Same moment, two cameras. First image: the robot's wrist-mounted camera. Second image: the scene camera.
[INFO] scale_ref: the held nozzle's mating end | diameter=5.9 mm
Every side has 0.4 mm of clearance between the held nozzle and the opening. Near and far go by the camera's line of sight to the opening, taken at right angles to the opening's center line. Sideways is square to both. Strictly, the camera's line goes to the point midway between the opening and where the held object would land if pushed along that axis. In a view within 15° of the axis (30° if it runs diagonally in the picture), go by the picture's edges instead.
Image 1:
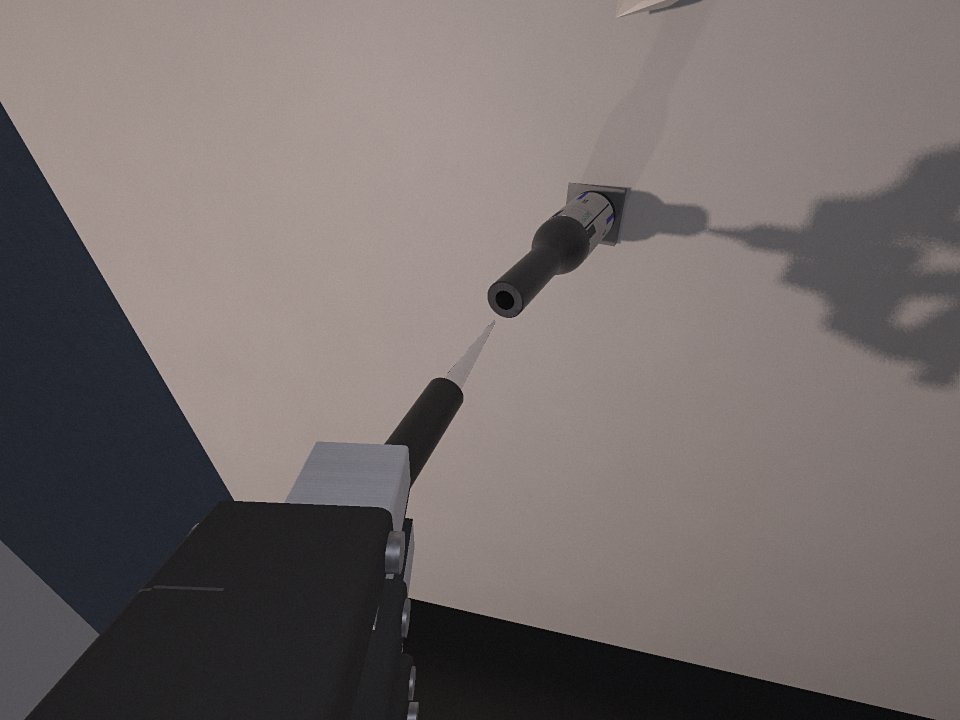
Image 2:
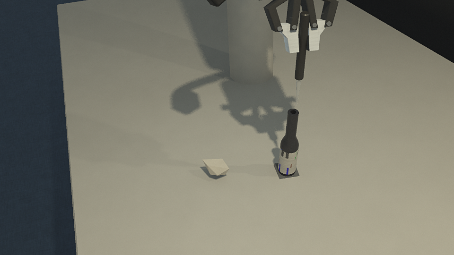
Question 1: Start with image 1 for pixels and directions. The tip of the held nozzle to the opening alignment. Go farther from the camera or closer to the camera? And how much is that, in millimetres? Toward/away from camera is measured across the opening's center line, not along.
closer, 1.9 mm
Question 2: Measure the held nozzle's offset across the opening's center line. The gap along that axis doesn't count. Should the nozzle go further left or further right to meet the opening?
left
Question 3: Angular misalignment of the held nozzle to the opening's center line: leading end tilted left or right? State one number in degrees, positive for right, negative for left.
-6
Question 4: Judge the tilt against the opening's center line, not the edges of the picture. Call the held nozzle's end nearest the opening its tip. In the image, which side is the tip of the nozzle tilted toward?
Left
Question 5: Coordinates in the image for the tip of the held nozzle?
(493, 321)
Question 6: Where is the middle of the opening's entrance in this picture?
(504, 300)
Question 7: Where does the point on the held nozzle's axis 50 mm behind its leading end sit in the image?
(421, 429)
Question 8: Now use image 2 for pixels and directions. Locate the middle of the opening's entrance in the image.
(293, 112)
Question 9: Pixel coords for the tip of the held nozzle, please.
(296, 105)
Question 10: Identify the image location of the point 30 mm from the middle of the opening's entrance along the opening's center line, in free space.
(295, 92)
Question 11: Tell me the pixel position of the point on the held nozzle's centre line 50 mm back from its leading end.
(300, 67)
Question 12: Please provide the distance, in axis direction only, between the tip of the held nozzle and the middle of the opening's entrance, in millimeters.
9.4 mm
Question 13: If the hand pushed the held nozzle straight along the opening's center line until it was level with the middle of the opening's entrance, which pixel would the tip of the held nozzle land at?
(295, 111)
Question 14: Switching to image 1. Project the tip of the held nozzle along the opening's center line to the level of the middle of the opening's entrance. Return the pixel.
(506, 308)
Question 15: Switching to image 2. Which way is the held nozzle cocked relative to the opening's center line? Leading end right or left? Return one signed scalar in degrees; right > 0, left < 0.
1
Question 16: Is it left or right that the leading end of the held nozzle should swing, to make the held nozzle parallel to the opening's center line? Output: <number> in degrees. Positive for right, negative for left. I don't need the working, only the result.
-1
